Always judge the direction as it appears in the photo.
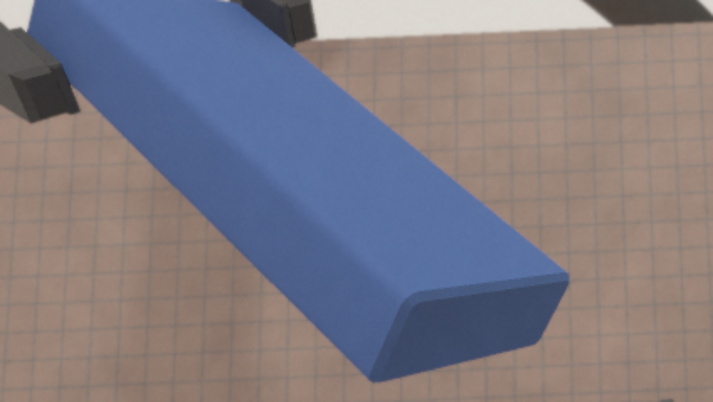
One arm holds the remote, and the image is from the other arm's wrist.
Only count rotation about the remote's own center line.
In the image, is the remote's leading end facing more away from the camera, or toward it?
toward
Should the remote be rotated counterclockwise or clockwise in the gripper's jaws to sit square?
counterclockwise
